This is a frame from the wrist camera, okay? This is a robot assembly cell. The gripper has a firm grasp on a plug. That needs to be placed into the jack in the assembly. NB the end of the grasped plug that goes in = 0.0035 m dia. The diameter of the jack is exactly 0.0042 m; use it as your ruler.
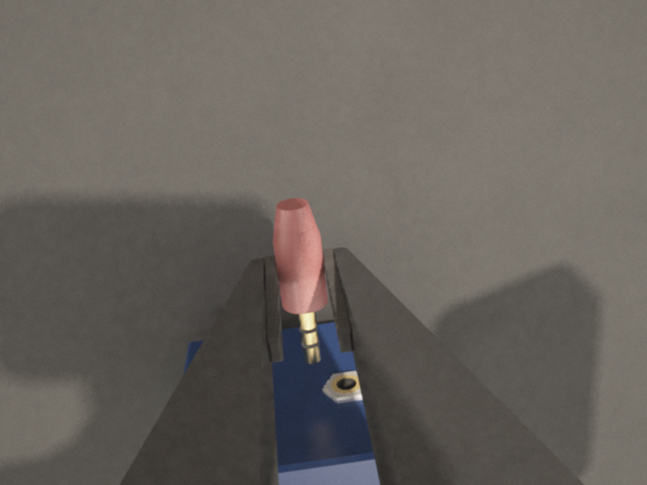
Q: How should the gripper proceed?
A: Move the plug 6.4 mm to the right. Then guide it straight in.
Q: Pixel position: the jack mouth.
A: (346, 384)
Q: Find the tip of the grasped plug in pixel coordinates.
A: (312, 360)
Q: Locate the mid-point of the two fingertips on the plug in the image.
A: (299, 261)
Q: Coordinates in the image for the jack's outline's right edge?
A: (356, 382)
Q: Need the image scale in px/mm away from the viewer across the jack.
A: 3.0
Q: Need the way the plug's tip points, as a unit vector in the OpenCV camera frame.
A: [0.10, 0.90, 0.43]
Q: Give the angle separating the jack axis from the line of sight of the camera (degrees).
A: 53°
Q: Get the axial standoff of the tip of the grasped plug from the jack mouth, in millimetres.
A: 7.0 mm
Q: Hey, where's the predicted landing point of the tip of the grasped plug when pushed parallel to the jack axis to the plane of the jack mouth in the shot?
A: (316, 388)
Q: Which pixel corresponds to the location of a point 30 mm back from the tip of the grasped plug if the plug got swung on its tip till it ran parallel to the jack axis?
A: (295, 227)
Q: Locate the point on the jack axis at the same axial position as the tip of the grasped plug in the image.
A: (343, 356)
